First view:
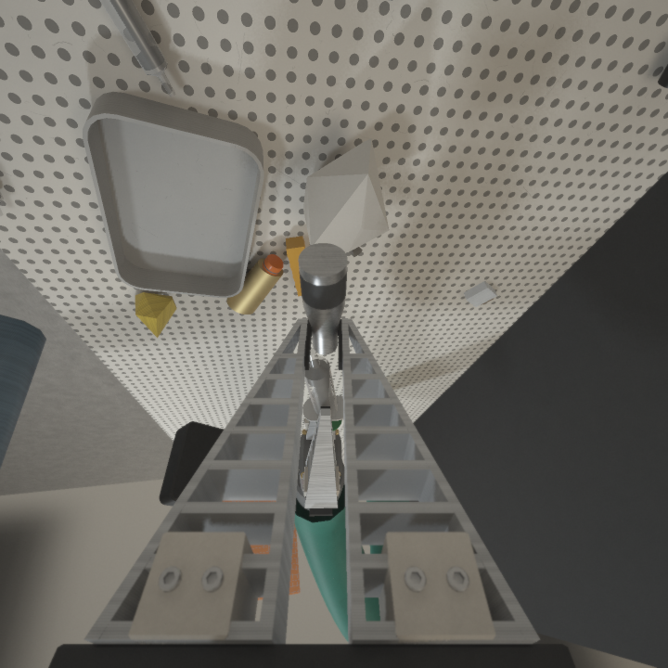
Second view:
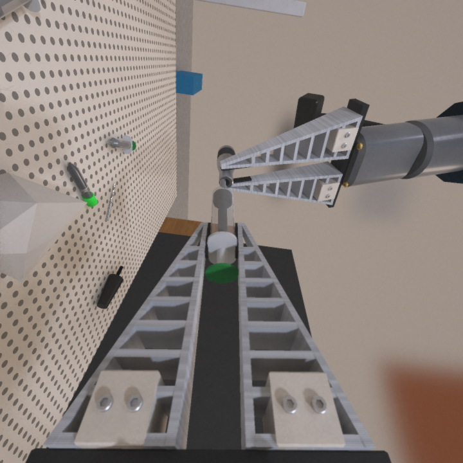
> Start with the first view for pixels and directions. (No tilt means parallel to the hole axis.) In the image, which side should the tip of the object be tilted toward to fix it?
Right

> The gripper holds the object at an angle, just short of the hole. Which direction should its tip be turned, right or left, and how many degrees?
Right, 5.6 degrees

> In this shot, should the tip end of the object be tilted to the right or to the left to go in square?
It should be tilted to the right.

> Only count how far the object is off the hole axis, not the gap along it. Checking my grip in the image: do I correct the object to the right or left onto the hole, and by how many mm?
Right, 6.1 mm

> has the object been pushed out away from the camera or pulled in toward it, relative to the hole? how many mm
pushed out away from the camera, 2.4 mm

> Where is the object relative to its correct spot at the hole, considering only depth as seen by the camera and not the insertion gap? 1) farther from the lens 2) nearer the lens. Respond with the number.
1

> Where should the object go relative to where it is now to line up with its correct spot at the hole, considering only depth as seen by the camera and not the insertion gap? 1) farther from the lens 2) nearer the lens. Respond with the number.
2
